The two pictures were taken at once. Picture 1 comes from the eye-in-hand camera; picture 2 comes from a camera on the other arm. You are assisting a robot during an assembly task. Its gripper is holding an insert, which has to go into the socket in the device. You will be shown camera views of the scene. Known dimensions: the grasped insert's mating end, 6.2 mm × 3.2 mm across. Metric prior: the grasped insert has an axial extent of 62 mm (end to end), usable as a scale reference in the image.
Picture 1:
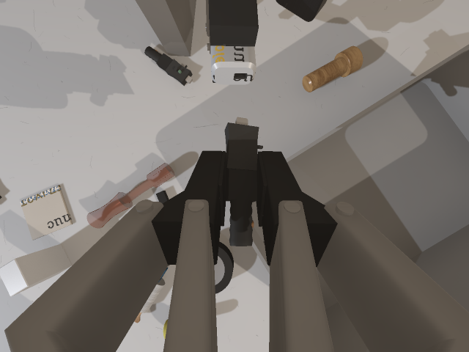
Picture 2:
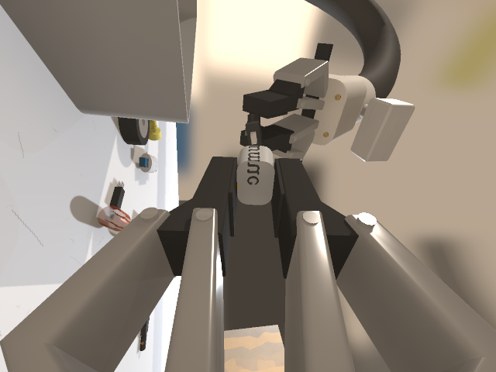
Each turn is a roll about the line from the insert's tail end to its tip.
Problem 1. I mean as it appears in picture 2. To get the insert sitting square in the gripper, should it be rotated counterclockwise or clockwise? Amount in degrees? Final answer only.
15 degrees clockwise
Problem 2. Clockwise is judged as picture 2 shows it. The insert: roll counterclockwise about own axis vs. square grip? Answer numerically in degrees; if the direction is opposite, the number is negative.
15
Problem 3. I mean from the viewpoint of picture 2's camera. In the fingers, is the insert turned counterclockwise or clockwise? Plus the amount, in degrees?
15 degrees counterclockwise
